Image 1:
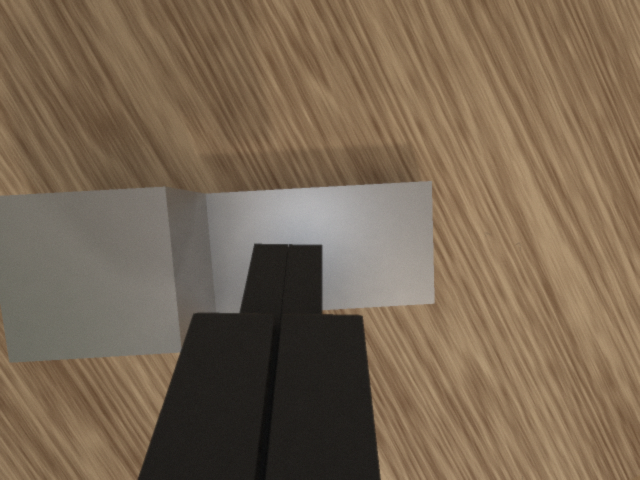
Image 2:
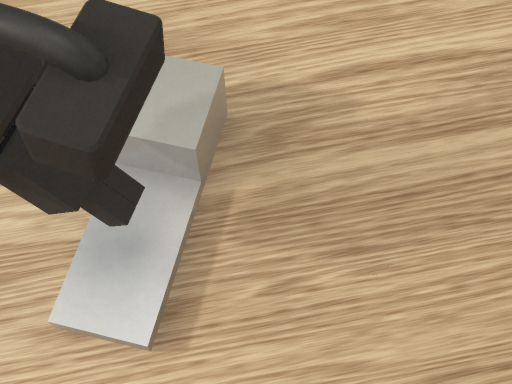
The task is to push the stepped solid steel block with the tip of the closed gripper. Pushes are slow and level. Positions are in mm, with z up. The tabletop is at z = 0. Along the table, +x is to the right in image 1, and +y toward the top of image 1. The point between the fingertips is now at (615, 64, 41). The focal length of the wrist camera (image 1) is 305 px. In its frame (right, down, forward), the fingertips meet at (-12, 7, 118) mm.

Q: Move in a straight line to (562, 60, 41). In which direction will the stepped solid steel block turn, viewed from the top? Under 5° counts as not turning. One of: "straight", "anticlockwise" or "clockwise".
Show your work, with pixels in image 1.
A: The push goes from (289, 259) to (151, 270).
In image 1, it goes mostly left.
The center of mass is at (191, 259). Projected to the push's height, it's at (168, 267).
The push's line passes through the center of mass.
Pushing left, through the center of mass, slides it with almost no turn.
Answer: straight

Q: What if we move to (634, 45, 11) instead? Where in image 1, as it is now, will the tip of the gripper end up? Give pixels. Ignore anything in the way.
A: (334, 288)

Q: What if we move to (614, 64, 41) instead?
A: (286, 259)

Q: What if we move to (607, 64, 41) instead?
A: (268, 259)

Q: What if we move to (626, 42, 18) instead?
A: (318, 297)

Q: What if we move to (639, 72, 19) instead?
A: (345, 234)

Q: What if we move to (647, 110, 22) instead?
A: (366, 149)
